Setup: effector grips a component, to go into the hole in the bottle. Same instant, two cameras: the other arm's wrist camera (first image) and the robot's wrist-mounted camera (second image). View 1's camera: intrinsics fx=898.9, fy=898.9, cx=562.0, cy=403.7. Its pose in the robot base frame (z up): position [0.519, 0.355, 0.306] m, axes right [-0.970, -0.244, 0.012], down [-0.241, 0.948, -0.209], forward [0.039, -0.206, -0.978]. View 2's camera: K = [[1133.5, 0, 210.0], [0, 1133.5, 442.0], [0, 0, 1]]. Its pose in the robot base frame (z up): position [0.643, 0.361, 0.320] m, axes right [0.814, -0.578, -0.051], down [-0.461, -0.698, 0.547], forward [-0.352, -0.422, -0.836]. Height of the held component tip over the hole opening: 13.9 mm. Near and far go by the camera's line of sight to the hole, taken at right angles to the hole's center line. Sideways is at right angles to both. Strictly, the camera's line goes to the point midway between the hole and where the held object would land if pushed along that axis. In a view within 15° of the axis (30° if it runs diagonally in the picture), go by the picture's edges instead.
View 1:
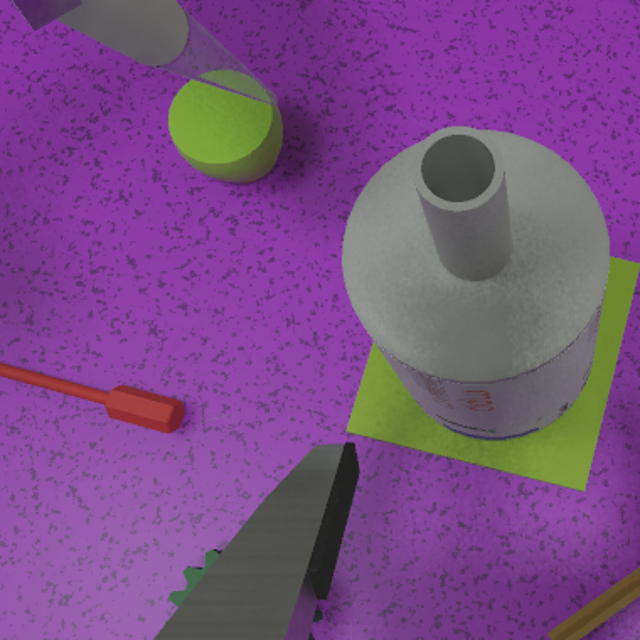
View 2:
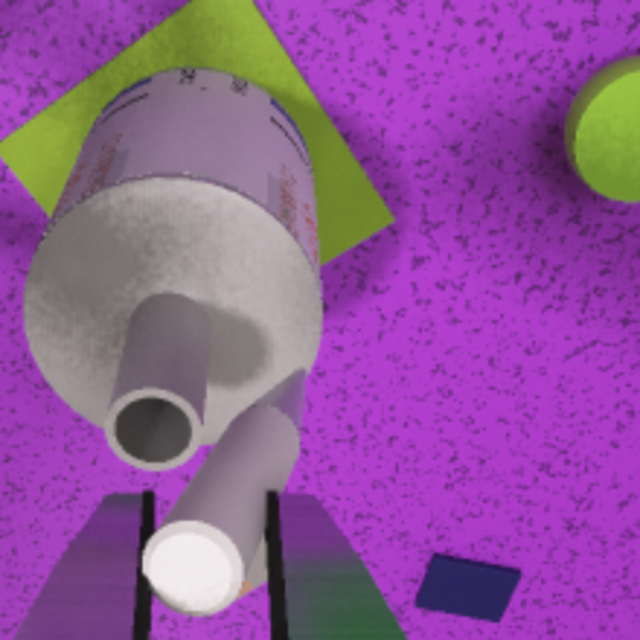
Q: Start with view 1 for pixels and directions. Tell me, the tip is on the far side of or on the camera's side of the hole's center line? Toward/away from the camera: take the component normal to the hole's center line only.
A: Far side
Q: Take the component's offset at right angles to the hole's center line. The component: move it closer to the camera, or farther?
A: Closer
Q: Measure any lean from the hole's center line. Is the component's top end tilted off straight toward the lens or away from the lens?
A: Toward the lens, 13.7 degrees.
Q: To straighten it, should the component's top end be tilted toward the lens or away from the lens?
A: Away from the lens, 13.7 degrees.
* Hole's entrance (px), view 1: (458, 168)
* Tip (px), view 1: (272, 99)
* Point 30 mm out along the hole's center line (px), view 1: (440, 86)
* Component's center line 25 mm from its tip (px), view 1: (208, 61)
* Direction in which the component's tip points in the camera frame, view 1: [0.10, -0.09, 0.99]
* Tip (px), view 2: (301, 373)
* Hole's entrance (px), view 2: (153, 430)
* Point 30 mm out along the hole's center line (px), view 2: (136, 525)
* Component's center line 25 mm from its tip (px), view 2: (279, 411)
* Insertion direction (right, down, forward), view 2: [0.05, -0.55, 0.84]
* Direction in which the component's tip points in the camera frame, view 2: [0.20, -0.29, 0.94]
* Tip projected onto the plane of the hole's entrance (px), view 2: (299, 335)
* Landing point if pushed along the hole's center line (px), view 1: (293, 136)
